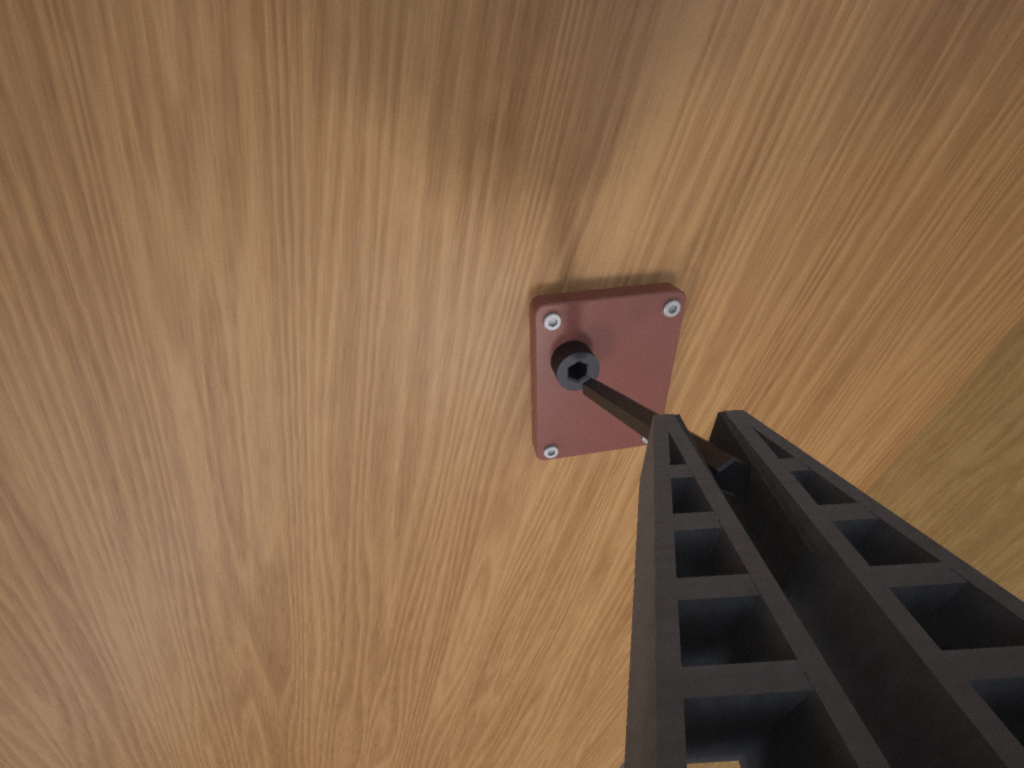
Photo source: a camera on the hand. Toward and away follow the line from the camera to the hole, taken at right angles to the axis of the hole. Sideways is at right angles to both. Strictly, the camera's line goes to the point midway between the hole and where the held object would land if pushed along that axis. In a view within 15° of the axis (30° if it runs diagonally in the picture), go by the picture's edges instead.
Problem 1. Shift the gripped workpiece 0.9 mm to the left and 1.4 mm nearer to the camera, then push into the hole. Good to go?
No. That move goes the wrong way. Swing the gripped workpiece's tail end 9.6° to the left and 19.1° further from the camera, pivoting on its tip. Move the gripped workpiece 0.9 mm to the left and 1.4 mm further from the camera. Then push it straight in.

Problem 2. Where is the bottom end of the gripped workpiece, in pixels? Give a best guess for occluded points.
(590, 387)

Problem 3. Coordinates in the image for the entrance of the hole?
(578, 372)

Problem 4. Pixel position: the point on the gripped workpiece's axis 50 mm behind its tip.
(678, 442)

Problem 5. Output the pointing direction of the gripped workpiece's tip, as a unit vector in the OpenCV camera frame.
[-0.13, -0.19, 0.97]

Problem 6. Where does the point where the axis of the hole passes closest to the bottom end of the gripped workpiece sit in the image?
(590, 392)

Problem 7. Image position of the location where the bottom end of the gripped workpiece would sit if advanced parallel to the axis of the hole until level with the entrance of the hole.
(579, 367)
